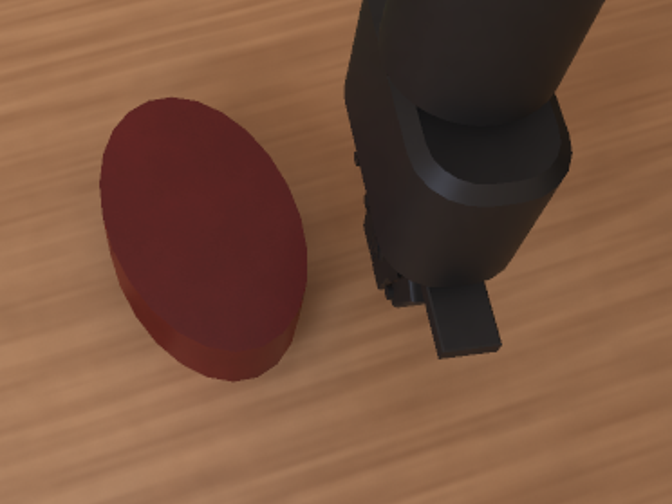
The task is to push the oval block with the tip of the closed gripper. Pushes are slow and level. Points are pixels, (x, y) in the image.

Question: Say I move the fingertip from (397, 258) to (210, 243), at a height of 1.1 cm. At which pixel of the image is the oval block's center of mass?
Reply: (201, 236)

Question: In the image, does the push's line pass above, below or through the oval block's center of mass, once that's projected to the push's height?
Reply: Through it

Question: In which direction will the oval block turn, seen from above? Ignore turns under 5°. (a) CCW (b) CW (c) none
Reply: c
